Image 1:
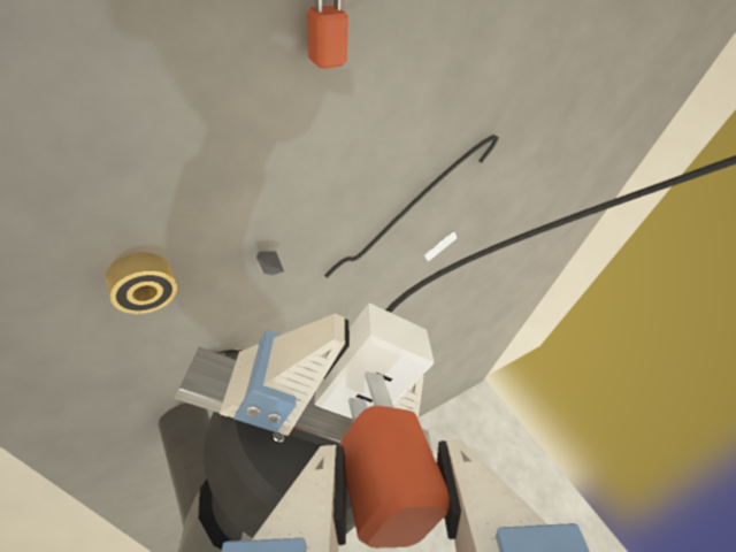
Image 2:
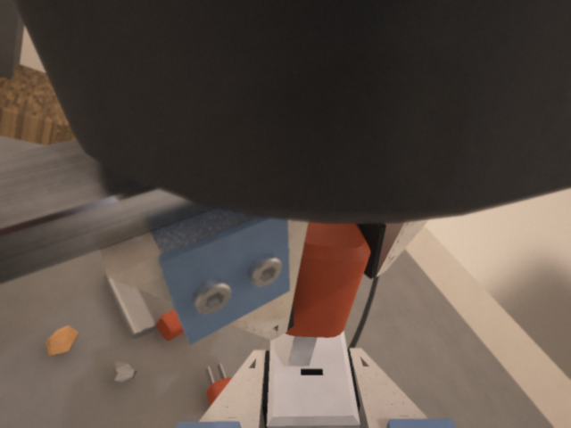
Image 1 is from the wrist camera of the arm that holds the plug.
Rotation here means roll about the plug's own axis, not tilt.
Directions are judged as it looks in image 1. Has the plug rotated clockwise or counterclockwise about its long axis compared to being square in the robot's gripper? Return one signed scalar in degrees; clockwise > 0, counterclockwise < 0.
30
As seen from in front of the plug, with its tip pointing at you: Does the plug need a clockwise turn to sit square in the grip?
Yes
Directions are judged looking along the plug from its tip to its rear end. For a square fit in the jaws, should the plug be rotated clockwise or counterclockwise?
Clockwise
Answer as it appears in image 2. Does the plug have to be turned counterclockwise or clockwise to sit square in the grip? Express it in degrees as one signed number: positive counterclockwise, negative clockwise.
30
